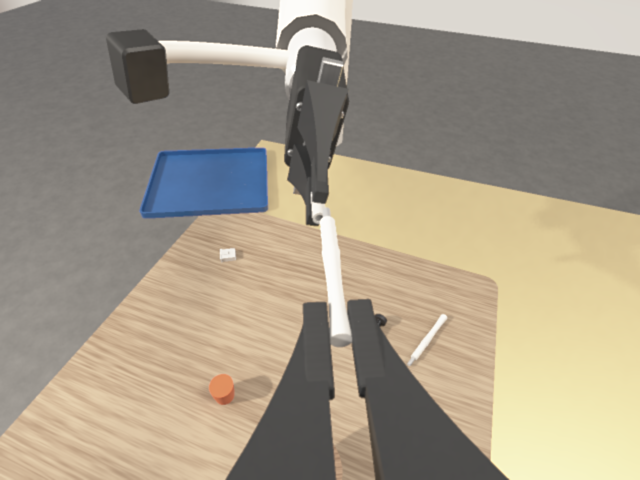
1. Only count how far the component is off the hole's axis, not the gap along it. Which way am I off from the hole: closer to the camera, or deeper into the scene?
Closer to the camera.
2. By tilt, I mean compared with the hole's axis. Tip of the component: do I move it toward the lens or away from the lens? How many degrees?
Toward the lens, 2°
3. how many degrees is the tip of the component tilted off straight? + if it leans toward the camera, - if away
-2°
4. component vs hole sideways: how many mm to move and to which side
3.6 mm, left
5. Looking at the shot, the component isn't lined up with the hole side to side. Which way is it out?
Right
